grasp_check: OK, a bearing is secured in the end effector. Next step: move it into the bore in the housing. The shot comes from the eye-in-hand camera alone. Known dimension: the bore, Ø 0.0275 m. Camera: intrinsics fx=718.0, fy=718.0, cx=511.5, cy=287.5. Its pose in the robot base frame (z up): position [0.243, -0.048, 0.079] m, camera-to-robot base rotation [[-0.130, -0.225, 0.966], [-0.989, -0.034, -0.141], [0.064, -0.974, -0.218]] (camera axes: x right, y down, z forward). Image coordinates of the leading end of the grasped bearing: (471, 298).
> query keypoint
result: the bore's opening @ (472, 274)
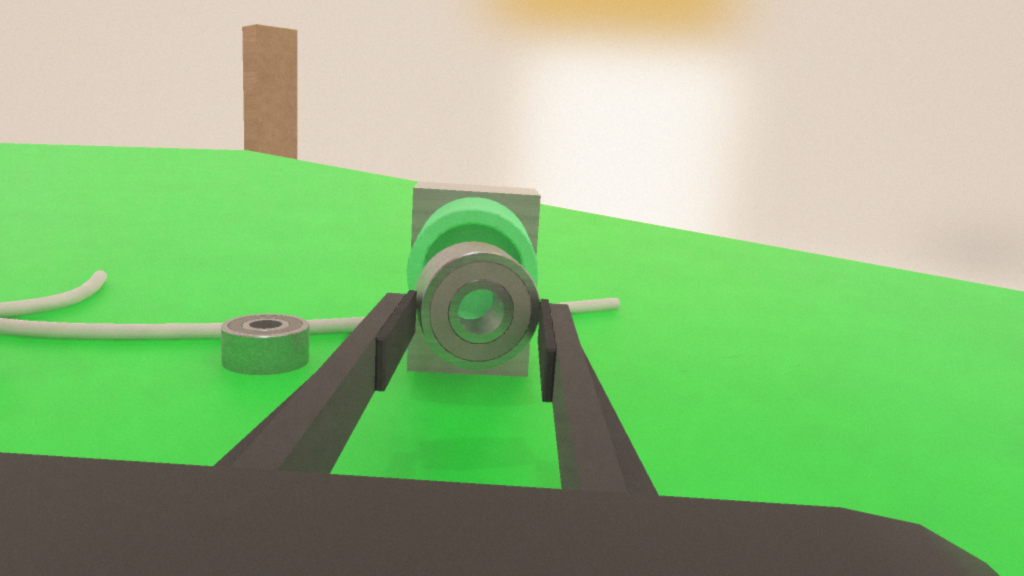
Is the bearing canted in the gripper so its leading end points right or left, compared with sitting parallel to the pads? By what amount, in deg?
left, 14°
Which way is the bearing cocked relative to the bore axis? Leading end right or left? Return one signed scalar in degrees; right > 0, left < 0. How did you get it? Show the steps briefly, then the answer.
Leading end at (471, 298)
10 mm back along its center line: (479, 309)
If it were straight, that would be at (470, 308)
The difference has a component of 8.4 px right
At about 4.53 px/mm, that's 8.4 / 4.53 = 1.9 mm
Its tail end leans asin(1.9 / 10) = 11° that way, so its leading end points left
=> -11
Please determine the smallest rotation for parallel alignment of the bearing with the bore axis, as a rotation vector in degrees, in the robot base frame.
[0, 0, -11]
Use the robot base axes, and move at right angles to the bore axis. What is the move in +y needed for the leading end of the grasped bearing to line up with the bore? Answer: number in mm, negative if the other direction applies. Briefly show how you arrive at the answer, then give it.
Move right ≈ 0.0 mm, along [-0.09, -0.99, 0.06]
Move down in the image ≈ 0.0 mm, along [-0.01, -0.06, -1.00]
y: 0.0 × -0.99 + 0.0 × -0.06 = 0.0 mm
=> 0.0
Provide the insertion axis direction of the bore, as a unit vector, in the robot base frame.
[1.00, -0.09, 0.00]
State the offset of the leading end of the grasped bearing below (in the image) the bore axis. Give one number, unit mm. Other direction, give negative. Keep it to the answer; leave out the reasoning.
0.0
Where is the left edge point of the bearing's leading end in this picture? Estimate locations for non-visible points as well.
(414, 301)
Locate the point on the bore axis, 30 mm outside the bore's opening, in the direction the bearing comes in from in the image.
(471, 301)
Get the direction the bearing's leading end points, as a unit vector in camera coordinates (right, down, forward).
[-0.23, -0.23, 0.95]
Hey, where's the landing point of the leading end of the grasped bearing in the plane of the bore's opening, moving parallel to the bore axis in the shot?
(472, 274)
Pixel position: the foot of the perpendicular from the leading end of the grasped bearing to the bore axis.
(471, 298)
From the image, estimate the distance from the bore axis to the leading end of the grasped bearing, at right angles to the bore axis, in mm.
0.0 mm
